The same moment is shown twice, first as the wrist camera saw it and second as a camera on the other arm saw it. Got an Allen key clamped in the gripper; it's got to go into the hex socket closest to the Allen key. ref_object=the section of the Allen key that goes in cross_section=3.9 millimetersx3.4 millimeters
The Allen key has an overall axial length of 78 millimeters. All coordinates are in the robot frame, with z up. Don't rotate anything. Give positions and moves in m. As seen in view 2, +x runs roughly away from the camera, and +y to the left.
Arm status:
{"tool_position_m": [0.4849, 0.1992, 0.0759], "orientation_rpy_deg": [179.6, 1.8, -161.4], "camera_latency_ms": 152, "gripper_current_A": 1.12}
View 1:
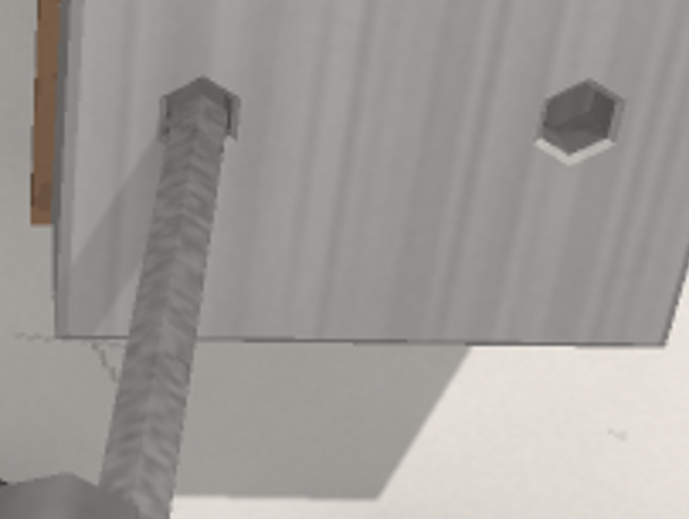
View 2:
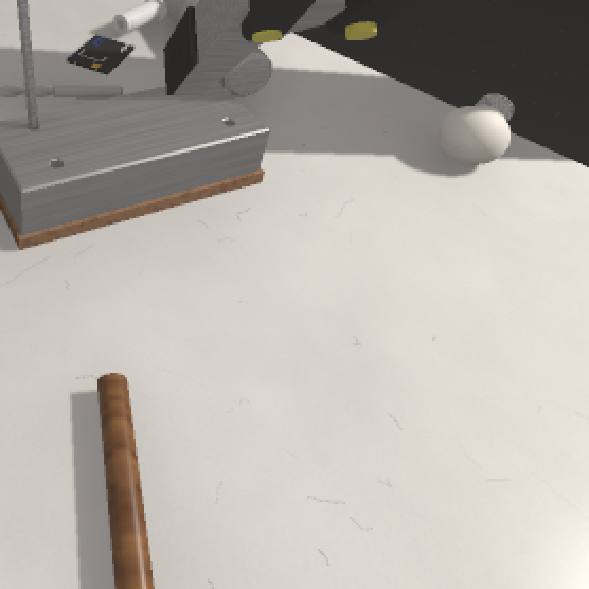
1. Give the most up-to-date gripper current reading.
1.12 A

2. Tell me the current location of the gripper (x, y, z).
[0.4849, 0.1992, 0.0759]
